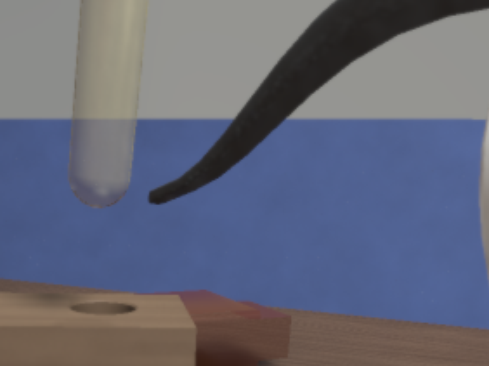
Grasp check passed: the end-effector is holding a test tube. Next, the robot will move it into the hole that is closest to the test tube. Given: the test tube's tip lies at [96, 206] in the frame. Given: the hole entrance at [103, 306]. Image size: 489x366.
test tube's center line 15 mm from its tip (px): [104, 116]
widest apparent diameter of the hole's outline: 65 px
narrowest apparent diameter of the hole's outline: 14 px
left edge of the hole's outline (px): [70, 306]
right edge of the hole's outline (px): [135, 307]
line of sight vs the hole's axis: 78 deg
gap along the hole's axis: 20.2 mm
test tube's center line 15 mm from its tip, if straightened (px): [97, 116]
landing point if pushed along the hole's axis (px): [96, 318]
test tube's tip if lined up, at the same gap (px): [104, 203]
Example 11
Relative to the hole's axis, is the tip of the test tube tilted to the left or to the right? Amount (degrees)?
5 deg left
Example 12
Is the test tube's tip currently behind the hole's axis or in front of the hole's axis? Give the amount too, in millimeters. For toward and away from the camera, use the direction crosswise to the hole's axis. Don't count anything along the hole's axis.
10.1 mm in front
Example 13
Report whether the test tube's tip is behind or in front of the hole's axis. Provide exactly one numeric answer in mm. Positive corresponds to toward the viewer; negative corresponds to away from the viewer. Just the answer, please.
10.1
